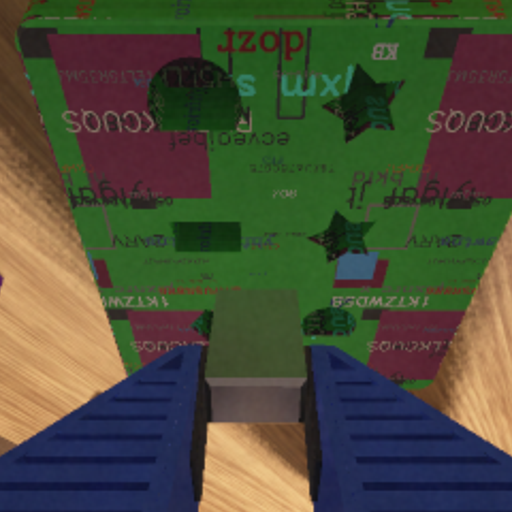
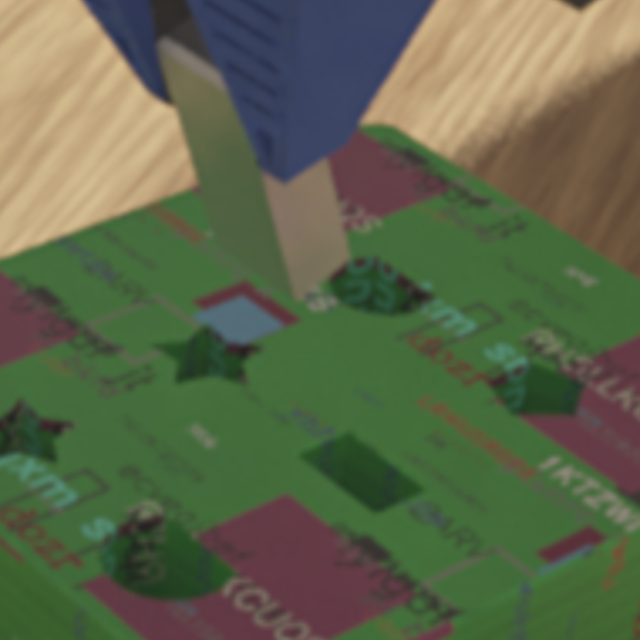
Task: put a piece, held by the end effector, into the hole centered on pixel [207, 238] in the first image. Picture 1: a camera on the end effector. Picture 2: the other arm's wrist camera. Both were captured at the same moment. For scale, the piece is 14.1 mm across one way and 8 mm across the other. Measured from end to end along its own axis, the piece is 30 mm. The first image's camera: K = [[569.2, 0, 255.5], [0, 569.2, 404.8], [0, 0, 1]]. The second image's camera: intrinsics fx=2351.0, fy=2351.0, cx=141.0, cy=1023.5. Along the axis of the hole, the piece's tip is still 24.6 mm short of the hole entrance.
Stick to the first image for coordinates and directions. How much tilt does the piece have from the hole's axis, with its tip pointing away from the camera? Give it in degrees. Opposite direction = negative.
21

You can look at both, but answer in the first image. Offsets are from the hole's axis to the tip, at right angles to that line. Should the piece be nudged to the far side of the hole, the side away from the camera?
Yes

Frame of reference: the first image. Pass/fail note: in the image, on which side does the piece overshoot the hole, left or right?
Right

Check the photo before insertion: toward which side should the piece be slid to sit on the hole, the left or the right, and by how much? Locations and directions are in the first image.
The left, 10.2 mm

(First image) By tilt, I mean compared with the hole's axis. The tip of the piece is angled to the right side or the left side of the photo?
It is angled to the right side.

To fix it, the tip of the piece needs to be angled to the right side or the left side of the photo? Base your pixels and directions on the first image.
It needs to be angled to the left side.
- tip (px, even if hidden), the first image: (256, 307)
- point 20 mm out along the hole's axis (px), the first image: (202, 309)
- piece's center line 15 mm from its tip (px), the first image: (256, 350)
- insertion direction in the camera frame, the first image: [0.00, -0.85, 0.53]
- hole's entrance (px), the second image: (361, 470)
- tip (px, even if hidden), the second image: (284, 257)
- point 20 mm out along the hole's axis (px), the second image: (380, 320)
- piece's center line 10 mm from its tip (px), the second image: (265, 189)
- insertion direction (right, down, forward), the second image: [-0.04, 0.66, 0.75]
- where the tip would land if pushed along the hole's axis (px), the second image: (266, 443)
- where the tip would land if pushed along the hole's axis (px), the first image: (256, 216)

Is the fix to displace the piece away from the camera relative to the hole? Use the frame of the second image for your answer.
No

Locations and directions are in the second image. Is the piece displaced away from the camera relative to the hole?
Yes
